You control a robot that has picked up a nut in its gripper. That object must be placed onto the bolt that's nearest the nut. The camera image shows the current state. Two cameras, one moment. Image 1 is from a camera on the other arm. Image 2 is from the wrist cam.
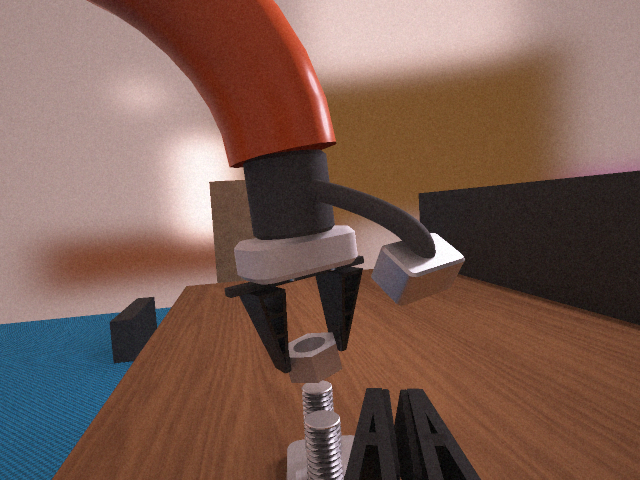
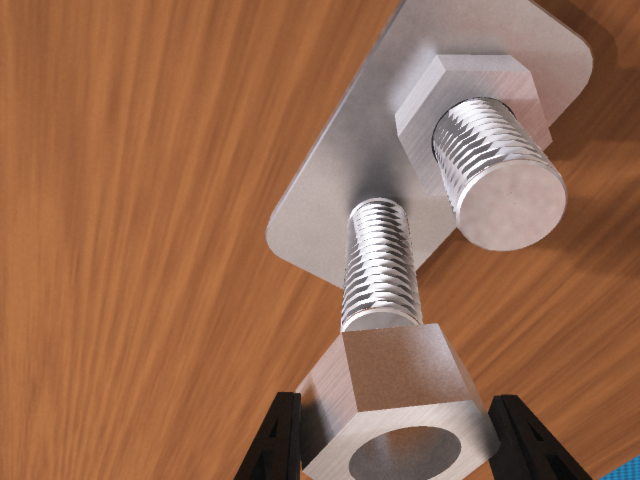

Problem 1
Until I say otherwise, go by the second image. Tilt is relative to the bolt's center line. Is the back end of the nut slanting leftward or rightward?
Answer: It slants rightward.

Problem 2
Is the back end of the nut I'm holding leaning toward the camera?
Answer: No.
